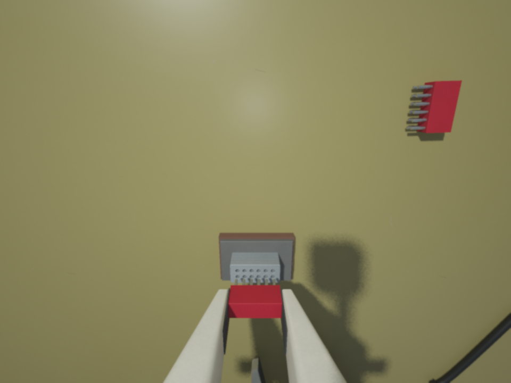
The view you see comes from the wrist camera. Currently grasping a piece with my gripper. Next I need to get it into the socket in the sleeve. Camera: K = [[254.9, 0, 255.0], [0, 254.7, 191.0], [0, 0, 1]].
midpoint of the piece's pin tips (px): (255,283)
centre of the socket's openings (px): (255,274)
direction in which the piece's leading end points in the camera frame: [0.00, -0.32, 0.95]
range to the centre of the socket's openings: 19.3 cm
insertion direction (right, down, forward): [0.00, -0.32, 0.95]
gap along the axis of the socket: 10 mm
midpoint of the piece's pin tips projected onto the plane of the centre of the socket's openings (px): (255,273)

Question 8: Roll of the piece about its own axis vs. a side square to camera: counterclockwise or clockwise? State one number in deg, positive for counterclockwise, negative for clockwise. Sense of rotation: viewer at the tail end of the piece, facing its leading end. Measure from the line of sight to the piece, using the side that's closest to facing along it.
0

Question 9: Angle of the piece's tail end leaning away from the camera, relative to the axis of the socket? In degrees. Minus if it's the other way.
0
